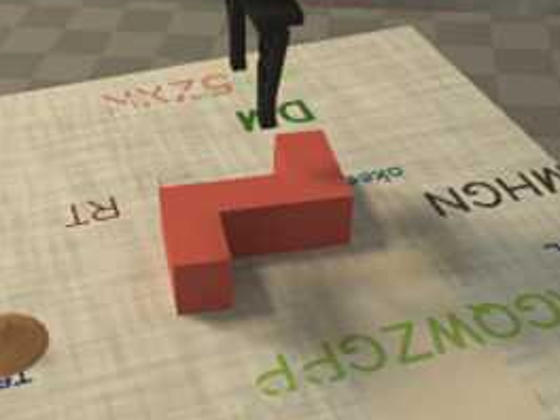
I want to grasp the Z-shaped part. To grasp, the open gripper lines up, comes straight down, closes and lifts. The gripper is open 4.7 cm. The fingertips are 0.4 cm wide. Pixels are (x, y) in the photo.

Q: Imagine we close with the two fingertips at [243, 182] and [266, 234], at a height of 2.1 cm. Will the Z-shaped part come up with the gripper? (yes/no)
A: yes
